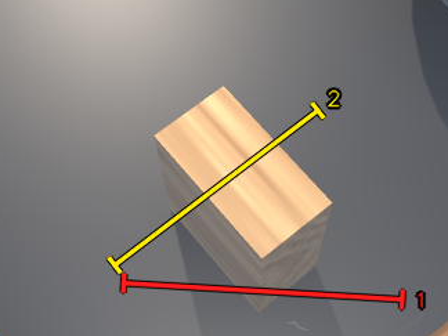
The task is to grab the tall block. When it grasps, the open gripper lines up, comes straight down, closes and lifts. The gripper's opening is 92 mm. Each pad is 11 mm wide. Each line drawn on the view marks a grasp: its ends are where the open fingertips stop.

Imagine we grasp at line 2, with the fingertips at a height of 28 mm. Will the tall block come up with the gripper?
Yes.
